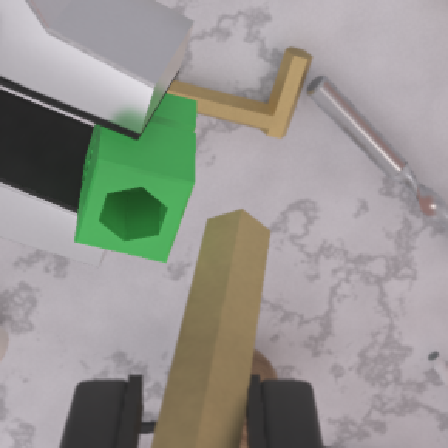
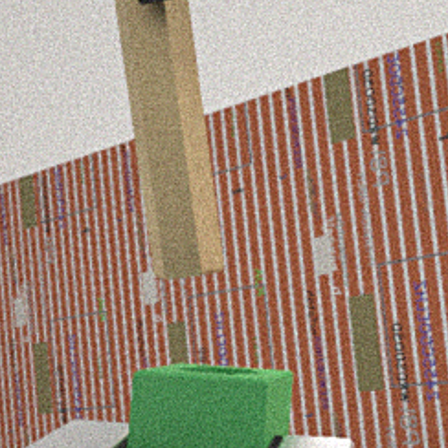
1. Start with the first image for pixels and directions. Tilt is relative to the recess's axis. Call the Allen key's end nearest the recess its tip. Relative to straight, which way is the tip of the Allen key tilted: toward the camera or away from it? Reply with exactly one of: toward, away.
away
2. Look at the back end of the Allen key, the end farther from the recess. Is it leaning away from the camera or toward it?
Toward it
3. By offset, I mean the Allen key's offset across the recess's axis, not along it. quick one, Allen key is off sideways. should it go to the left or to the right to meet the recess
to the left
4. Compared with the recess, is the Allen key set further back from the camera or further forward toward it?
Further forward
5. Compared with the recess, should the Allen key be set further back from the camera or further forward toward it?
Further back
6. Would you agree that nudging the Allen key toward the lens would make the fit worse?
Yes
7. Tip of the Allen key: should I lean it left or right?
Left.
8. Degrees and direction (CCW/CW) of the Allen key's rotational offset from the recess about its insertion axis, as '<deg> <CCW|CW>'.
8 CCW
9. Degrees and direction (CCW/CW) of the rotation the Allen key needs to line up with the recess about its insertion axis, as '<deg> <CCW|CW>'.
8 CW
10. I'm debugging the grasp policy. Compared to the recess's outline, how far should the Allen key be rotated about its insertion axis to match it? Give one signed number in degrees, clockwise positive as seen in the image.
8°
